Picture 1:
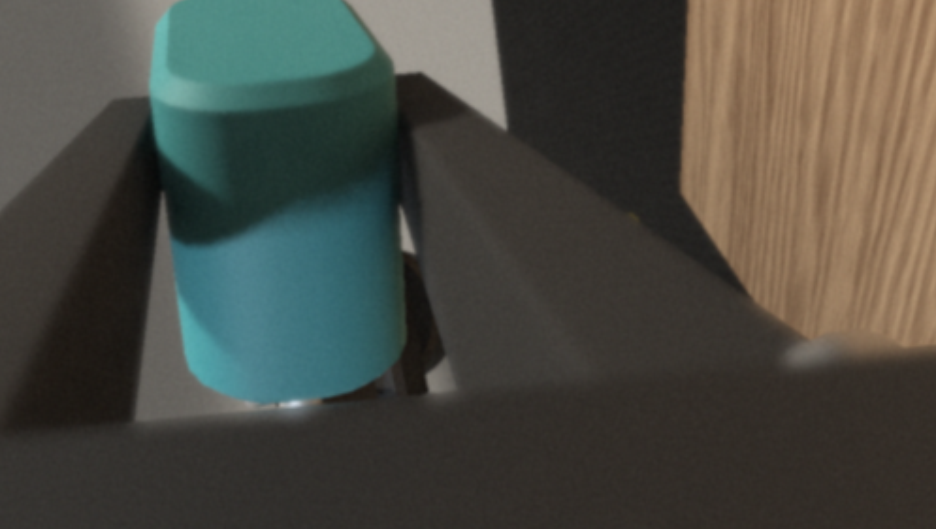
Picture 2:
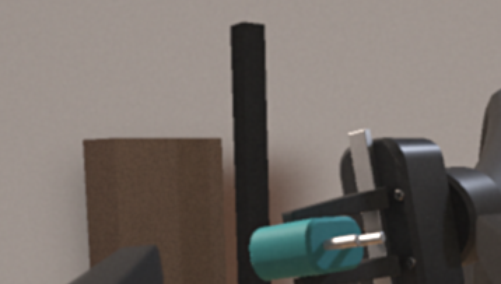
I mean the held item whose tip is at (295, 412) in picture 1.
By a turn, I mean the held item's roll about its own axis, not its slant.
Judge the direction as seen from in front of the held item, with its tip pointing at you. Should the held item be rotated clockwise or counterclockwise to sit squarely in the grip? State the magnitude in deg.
3° counterclockwise
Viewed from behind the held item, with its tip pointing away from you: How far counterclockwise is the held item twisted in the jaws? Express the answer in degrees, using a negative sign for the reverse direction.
3
